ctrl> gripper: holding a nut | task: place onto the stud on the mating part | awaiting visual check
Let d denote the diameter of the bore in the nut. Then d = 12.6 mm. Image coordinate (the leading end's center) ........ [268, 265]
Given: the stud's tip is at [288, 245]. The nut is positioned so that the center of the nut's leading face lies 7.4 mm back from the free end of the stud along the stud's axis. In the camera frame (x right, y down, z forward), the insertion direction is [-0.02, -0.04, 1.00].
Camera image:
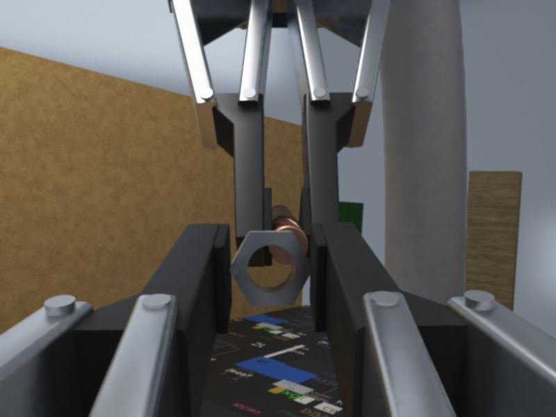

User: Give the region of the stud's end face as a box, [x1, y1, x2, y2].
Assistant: [269, 226, 308, 264]
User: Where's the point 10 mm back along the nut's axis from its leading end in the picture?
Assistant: [271, 268]
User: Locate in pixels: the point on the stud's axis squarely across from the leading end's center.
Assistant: [289, 248]
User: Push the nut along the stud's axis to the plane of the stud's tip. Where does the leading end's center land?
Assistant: [269, 261]
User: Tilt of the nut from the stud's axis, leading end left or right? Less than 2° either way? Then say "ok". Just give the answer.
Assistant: Left
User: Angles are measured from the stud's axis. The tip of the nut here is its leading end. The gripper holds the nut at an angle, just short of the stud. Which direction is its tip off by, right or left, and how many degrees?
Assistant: Left, 4 degrees
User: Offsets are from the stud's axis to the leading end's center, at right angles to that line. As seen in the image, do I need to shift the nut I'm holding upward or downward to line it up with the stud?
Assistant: upward
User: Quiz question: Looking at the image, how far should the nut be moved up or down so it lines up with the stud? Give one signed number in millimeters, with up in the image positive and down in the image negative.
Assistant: +5 mm
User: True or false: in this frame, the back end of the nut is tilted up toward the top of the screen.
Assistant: True
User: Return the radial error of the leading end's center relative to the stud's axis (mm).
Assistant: 7
